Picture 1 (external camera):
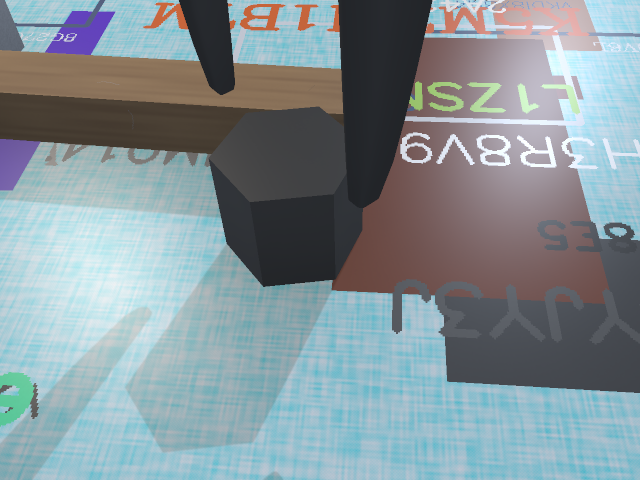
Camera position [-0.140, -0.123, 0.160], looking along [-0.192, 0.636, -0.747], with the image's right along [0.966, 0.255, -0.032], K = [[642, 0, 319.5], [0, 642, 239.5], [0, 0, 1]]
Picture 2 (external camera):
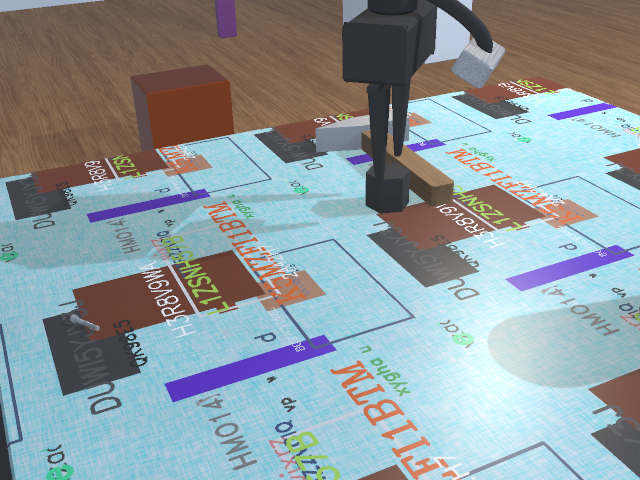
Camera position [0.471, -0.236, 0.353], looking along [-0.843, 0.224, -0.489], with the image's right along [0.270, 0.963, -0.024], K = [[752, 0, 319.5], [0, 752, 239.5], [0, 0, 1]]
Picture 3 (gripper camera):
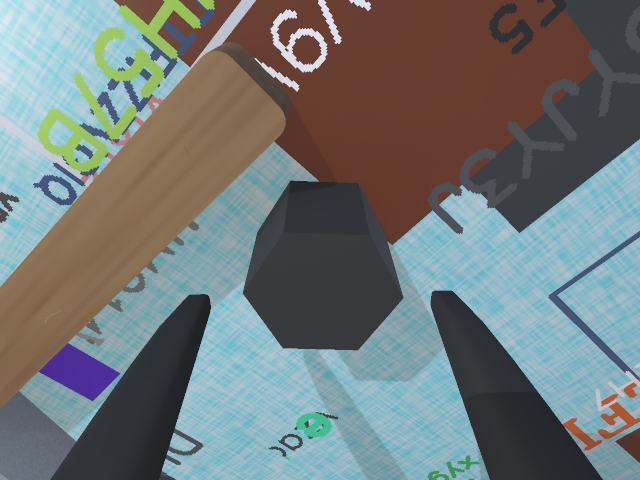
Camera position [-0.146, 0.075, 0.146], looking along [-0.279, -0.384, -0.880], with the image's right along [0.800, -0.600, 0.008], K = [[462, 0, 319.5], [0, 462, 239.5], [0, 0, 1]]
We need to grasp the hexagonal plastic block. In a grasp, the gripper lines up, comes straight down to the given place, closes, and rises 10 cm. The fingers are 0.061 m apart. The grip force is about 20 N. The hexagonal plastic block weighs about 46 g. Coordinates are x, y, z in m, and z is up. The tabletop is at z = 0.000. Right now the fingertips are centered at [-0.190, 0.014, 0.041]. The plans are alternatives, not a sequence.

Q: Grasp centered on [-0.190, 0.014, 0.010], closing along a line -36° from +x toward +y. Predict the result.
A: It's held firmly, and lifts cleanly.

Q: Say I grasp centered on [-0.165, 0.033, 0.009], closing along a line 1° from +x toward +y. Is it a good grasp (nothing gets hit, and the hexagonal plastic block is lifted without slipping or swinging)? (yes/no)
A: no

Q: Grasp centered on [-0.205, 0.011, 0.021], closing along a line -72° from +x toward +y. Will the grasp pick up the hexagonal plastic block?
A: No.

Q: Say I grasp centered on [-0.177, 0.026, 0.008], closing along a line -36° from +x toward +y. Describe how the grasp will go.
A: A finger hits the hammer on the way in.

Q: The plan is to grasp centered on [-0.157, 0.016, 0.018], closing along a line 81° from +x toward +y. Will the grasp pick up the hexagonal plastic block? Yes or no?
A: No

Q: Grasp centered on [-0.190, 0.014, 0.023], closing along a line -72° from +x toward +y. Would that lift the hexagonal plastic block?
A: Yes
